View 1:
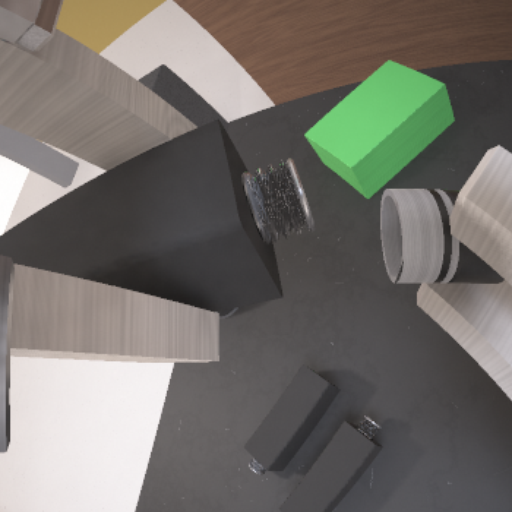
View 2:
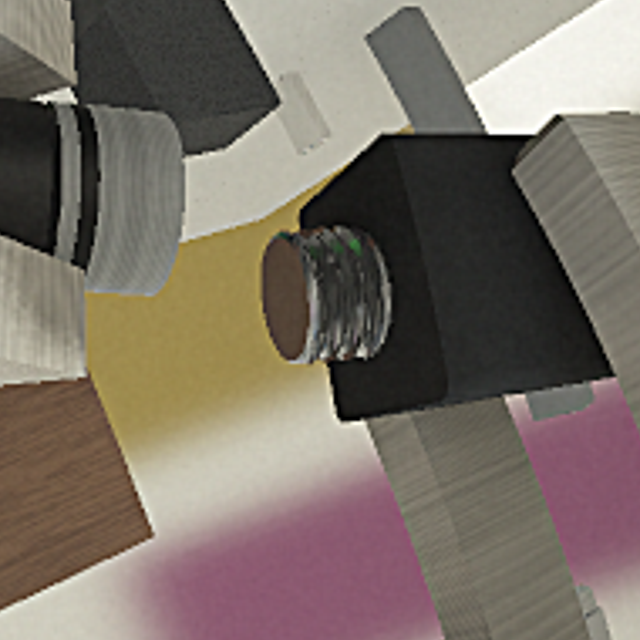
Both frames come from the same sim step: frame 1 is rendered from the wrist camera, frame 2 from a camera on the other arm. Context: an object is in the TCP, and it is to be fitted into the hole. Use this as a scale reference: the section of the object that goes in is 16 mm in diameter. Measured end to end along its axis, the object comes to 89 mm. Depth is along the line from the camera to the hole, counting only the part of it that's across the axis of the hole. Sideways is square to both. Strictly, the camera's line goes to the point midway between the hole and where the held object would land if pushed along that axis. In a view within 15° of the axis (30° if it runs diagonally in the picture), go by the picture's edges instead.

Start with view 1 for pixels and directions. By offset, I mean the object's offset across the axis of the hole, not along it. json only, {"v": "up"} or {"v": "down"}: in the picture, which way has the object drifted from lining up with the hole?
{"v": "up"}
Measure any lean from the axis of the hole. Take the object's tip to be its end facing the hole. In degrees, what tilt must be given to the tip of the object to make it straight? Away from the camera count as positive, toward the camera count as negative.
+3°
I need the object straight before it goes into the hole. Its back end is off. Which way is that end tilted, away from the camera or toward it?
Away from the camera.
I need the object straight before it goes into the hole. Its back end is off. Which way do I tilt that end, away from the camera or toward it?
Toward the camera.
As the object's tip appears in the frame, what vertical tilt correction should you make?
Tip tilted down
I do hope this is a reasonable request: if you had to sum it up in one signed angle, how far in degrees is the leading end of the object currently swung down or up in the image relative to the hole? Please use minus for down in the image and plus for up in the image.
+11°
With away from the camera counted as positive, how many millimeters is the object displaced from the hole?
-2.5 mm
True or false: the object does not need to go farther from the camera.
False
